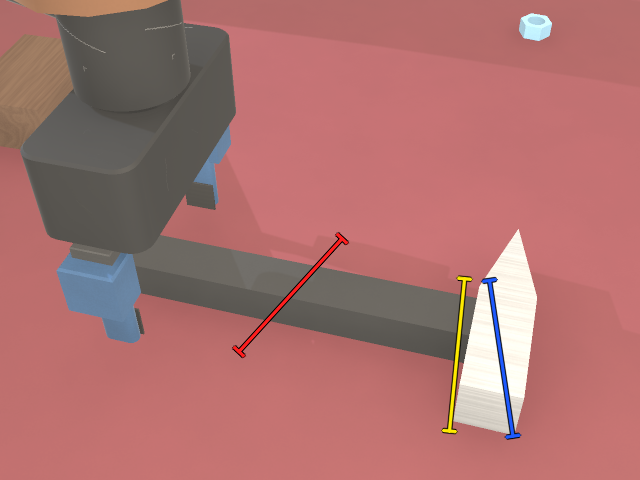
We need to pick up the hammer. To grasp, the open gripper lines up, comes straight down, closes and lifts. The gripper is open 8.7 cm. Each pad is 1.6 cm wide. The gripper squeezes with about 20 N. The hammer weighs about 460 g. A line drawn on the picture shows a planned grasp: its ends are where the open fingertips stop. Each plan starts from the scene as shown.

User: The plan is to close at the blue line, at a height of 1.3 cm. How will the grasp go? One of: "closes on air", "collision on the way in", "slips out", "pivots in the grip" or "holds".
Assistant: collision on the way in

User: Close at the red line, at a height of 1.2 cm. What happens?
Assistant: It swings in the fingers, since they grip too far from its center of mass.
